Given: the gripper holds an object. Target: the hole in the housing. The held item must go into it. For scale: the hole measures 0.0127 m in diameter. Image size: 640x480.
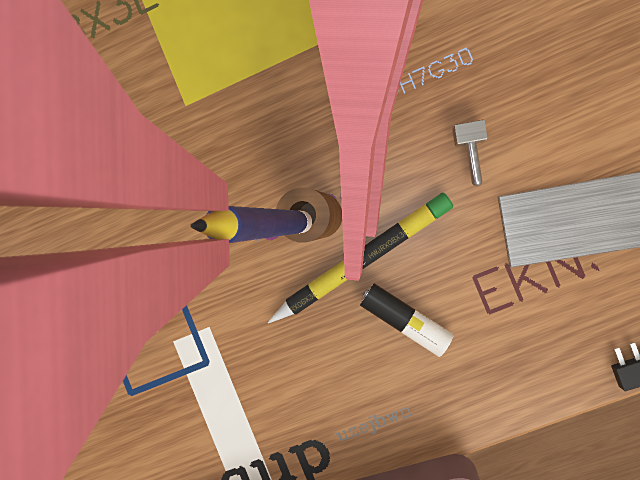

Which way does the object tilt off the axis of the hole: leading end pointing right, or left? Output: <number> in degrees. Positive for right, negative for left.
0
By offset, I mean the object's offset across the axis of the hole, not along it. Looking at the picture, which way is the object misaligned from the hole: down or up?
Down
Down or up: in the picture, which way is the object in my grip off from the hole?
down
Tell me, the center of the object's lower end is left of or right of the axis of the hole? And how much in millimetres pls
0 mm
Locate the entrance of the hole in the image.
[302, 215]
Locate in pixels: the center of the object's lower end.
[301, 221]
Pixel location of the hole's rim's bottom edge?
[302, 228]
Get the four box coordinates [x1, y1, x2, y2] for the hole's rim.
[288, 201, 316, 228]
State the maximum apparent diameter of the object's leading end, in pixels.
18 px
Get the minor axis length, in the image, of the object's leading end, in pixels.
17 px
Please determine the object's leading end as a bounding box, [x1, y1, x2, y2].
[292, 213, 310, 230]
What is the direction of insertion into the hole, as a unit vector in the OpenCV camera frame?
[0.13, -0.03, 0.99]
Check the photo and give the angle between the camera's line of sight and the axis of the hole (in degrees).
9 deg
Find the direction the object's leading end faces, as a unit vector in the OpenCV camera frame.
[0.14, -0.03, 0.99]
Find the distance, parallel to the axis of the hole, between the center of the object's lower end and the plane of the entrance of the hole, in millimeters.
Unclear when looking along the axis: roughly 0 to 9 mm. A look from the side would settle it.
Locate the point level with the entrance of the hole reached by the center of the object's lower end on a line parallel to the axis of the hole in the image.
[303, 221]
